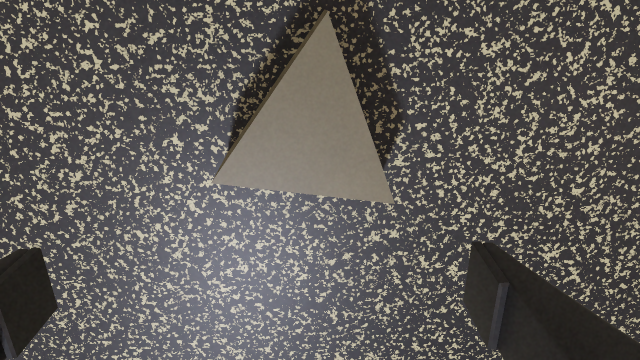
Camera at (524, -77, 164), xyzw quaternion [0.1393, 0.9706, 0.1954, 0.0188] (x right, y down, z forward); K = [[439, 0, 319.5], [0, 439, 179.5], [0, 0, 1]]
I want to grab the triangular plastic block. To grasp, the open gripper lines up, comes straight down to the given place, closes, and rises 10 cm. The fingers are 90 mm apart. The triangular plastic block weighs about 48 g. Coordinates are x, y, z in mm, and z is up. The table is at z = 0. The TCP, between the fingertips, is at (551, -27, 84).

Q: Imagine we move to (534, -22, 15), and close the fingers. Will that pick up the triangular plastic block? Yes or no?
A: Yes
